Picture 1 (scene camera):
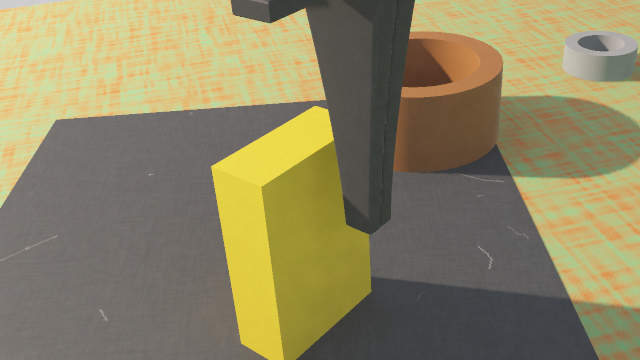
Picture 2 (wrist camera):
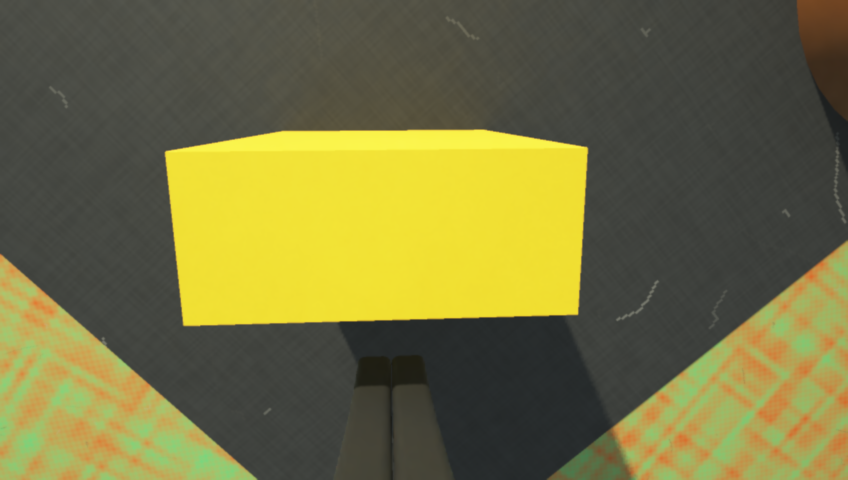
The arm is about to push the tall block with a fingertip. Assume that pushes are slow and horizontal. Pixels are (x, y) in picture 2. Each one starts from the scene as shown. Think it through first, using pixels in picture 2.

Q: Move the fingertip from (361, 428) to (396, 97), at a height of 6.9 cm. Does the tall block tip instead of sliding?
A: Center of mass: (384, 195)
The push is 6.9 cm up, and the edge of the base is 1.3 cm past the center of mass.
Tipping takes table friction over about 0.2, and most tables have more.
Answer: Yes

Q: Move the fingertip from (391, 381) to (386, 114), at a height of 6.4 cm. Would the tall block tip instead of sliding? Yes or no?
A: Center of mass: (384, 195)
The push is 6.4 cm up, and the edge of the base is 1.3 cm past the center of mass.
Tipping takes table friction over about 0.2, and most tables have more.
Answer: Yes
